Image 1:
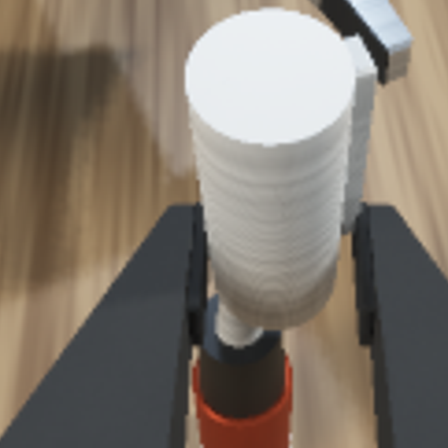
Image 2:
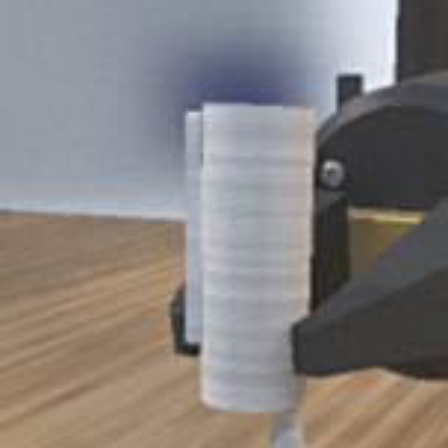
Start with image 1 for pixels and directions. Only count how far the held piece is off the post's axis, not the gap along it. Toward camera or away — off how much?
1.3 mm away from the camera.
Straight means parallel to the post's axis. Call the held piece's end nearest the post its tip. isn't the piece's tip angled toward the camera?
no
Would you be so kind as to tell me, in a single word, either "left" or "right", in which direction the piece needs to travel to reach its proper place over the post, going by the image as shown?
left
